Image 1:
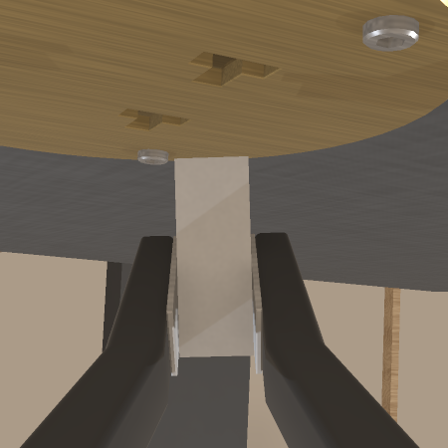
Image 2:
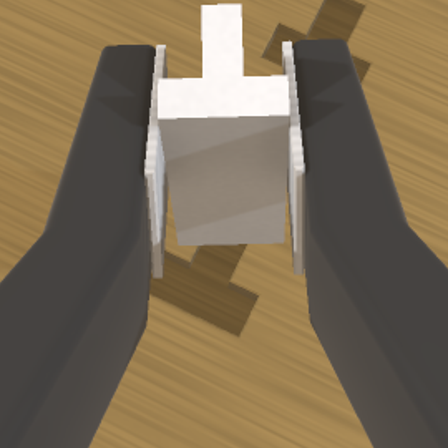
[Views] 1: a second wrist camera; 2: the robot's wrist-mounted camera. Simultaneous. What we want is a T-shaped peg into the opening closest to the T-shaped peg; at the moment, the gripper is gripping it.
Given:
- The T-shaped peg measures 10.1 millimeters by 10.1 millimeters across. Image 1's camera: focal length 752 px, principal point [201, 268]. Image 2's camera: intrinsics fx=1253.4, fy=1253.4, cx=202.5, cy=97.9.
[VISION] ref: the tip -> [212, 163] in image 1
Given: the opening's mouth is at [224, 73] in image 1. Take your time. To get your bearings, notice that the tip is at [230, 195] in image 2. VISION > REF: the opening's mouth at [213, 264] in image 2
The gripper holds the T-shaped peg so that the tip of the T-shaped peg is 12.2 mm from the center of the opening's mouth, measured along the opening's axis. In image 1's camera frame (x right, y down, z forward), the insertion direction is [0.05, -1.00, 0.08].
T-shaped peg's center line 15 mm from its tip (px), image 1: [214, 268]
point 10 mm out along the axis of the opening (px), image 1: [221, 143]
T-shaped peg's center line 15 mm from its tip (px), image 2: [226, 127]
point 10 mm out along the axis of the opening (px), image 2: [217, 234]
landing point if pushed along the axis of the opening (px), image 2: [224, 234]
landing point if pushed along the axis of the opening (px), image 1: [215, 80]
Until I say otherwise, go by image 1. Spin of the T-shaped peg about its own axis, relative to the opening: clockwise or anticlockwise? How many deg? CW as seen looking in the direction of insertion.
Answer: 27 deg anticlockwise
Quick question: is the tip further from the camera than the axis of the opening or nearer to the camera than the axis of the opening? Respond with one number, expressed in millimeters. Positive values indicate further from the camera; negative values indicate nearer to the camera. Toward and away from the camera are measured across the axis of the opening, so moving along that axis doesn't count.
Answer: 3.2
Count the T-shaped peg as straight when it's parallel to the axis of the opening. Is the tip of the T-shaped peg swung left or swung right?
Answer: It's swung left.
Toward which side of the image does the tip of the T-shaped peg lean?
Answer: Left
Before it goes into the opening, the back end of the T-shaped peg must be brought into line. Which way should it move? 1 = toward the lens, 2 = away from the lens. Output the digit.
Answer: 1
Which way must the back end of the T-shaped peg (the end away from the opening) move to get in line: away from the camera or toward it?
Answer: Toward it
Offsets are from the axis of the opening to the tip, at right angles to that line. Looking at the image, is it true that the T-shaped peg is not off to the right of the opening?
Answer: Yes
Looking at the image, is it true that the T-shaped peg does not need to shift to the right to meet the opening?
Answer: No
